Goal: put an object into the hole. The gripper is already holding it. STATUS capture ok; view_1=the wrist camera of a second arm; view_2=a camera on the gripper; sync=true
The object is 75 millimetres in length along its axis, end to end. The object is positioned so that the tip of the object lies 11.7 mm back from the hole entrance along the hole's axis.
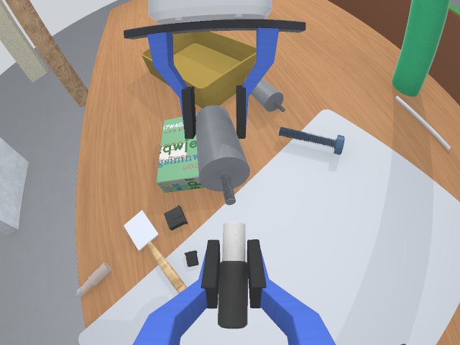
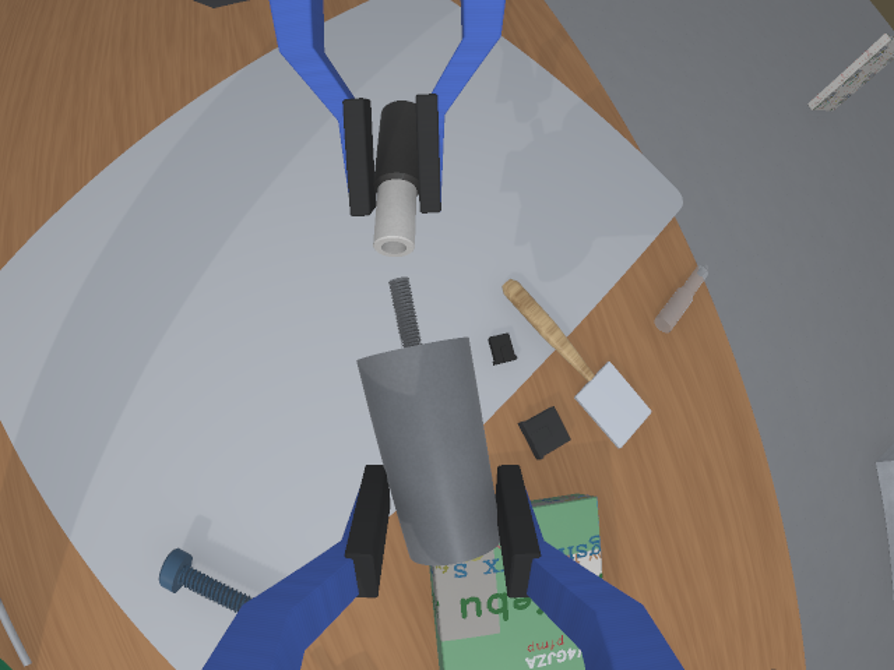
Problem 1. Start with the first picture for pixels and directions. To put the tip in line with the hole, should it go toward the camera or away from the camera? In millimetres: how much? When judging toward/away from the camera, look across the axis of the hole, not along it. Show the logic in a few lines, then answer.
The first picture: tip at [230, 202], hole at [234, 224]
The second picture: tip at [398, 279], hole at [393, 247]
Let g be the gap along the axis, d the offset away from the first picture's camera, and s the offset to the right in the first picture
s ≈ -2.2 mm
In the first picture it looks 12.0 mm out along the axis: 0.97 g - 0.23 d = 12.0
In the second picture it looks 8.7 mm out along the axis: 0.87 g + 0.49 d + 0.07 s = 8.7
Solving: g = 11.7 mm, d = -2.7 mm
Answer: 2.7 mm away

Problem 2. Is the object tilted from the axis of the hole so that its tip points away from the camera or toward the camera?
toward
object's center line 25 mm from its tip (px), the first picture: [223, 168]
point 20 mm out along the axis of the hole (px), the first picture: [234, 189]
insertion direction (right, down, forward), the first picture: [-0.02, 0.90, -0.43]
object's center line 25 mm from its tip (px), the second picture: [417, 369]
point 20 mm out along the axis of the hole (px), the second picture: [390, 311]
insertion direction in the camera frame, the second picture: [0.00, -0.94, 0.33]
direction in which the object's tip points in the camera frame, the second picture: [-0.21, -0.98, 0.07]
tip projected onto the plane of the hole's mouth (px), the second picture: [400, 242]
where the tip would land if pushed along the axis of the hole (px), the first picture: [230, 223]

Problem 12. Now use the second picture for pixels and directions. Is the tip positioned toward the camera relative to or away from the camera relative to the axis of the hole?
toward
